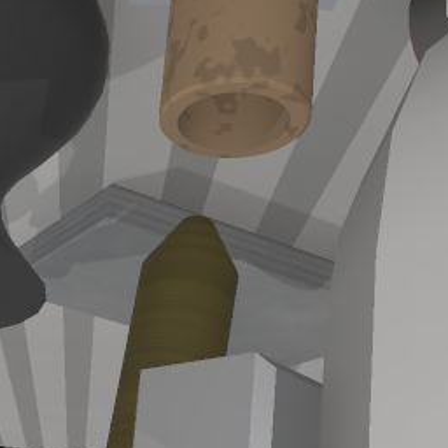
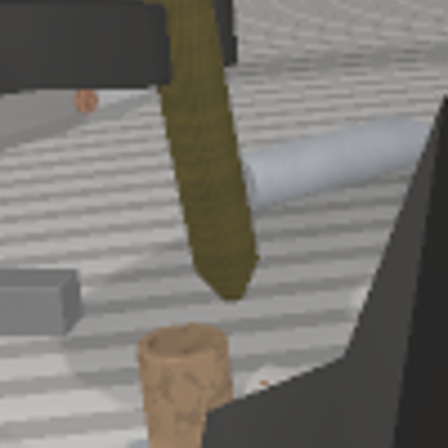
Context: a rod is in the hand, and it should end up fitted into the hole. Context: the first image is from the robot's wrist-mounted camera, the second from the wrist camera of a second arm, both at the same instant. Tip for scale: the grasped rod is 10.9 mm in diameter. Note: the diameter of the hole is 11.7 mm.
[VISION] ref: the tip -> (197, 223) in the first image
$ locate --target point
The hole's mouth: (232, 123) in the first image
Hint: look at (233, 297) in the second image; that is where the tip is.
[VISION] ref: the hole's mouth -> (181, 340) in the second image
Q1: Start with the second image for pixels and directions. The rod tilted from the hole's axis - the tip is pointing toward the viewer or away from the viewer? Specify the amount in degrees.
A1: Away, 5°
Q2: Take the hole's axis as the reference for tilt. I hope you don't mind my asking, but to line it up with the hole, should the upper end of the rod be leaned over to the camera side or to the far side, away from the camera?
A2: Far side
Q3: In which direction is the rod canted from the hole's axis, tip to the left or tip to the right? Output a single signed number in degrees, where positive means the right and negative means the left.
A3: 5
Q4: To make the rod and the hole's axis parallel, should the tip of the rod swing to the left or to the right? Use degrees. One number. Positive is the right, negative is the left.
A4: -5
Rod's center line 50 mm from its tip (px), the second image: (177, 8)
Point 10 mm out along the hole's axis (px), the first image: (226, 207)
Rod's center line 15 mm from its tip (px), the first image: (177, 339)
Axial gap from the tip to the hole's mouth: 7.5 mm
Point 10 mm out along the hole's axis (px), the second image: (174, 286)
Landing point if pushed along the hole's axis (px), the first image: (202, 166)
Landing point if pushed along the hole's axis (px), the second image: (237, 339)
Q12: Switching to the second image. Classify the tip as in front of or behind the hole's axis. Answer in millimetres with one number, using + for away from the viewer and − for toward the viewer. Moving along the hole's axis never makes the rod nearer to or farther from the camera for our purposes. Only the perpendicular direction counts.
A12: -2.0
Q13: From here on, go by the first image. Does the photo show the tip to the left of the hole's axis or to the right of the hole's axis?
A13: Left
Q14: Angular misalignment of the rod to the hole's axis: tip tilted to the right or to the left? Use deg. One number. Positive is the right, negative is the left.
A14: 4
